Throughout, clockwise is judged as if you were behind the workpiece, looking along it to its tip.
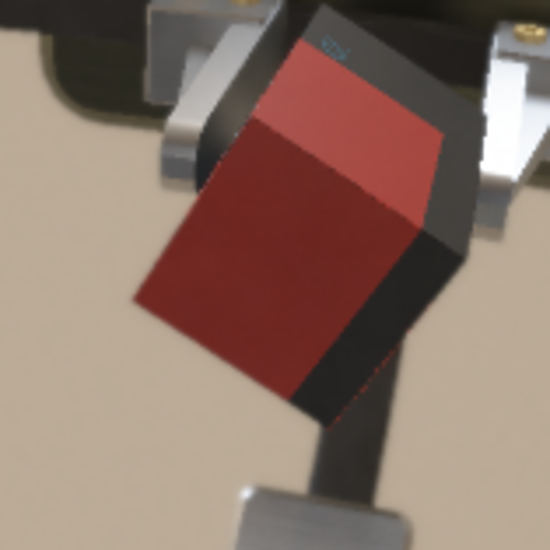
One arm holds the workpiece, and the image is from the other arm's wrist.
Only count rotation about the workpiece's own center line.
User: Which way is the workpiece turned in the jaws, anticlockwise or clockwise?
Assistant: anticlockwise
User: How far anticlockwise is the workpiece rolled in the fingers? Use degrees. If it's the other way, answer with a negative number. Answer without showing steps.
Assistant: 27.4
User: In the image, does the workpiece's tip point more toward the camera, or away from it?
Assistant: toward
